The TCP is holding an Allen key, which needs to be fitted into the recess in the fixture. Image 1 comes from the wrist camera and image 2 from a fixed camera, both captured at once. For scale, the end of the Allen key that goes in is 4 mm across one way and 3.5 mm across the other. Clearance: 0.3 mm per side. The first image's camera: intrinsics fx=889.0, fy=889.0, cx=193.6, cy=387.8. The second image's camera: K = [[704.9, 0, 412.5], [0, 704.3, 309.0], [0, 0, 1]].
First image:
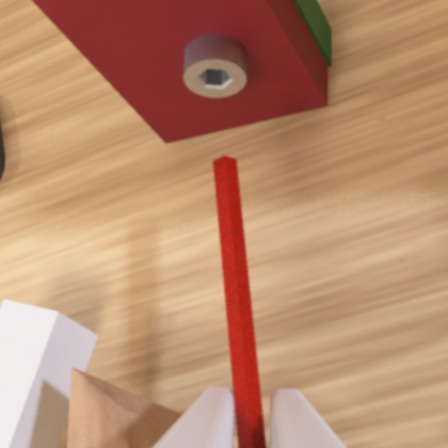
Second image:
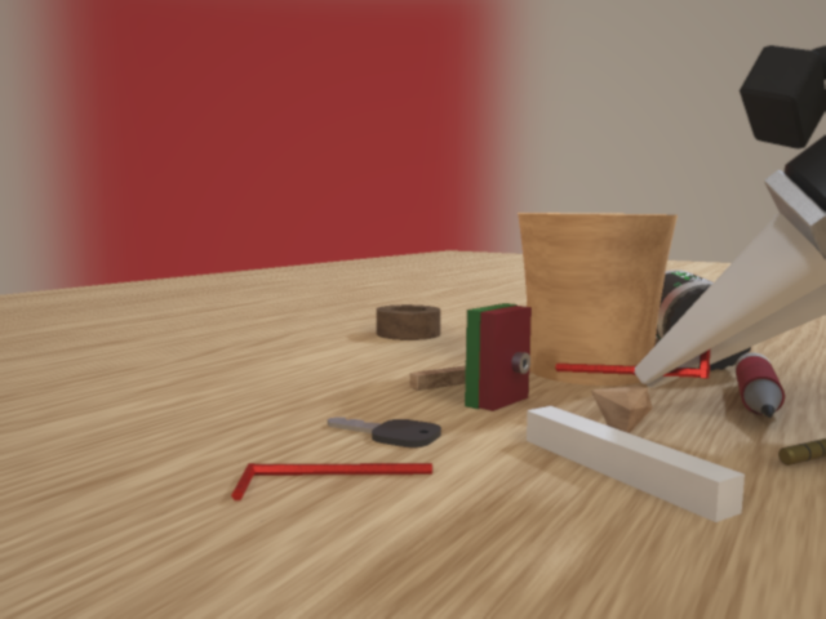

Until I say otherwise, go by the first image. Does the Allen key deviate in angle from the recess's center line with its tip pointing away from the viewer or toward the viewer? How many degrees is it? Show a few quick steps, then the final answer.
If it were straight, the Allen key would be seen about 60° from end-on
It's seen about 52° from end-on
Its rear end leans 60 - 52 = 8° toward the viewer, so its tip points away from the viewer
Answer: Away, 8°
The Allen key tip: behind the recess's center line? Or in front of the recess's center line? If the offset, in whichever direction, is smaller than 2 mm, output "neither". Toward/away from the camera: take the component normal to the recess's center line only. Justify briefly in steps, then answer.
The first image: tip at (224, 162), recess at (214, 79)
The second image: tip at (556, 367), recess at (525, 363)
Let g be the gap along the axis, d the offset away from the first image's camera, and s the offset to the right in the first image
s ≈ 2.0 mm
In the first image it looks 11.5 mm out along the axis: 0.82 g + 0.58 d = 11.5
In the second image it looks -0.6 mm across the axis (down is positive): 0.98 d + 0.2 s = -0.6
Solving: g = 14.7 mm, d = -1.0 mm
Answer: neither
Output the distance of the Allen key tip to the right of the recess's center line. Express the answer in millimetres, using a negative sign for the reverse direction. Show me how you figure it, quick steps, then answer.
Tip at (224, 162), recess at (214, 79)
Gap along the axis ≈ 14.9 mm
Pushed straight in, it lands at (228, 75)
Its miss has a component of 12.9 px to the right
Scale that way ≈ 6.6 px/mm
Offset = 12.9 / 6.6 = 2.0 mm
Answer: 2.0
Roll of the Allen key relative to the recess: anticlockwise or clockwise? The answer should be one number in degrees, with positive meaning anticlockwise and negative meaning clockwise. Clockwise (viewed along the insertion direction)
-23
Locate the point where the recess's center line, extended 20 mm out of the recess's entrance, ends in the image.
(210, 197)
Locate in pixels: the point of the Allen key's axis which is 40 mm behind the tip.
(249, 414)
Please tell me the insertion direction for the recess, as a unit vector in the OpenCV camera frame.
[0.04, -0.96, 0.27]
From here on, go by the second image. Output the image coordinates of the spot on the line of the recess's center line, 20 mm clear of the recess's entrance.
(564, 370)
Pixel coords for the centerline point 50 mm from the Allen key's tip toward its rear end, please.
(673, 371)
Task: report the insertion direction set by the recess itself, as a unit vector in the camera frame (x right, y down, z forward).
[-0.76, -0.10, 0.64]
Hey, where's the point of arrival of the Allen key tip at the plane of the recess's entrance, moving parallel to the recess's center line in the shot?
(527, 362)
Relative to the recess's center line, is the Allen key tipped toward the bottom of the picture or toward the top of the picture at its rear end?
Up
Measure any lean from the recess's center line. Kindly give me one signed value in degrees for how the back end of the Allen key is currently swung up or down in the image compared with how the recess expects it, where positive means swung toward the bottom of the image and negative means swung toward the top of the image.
-7°
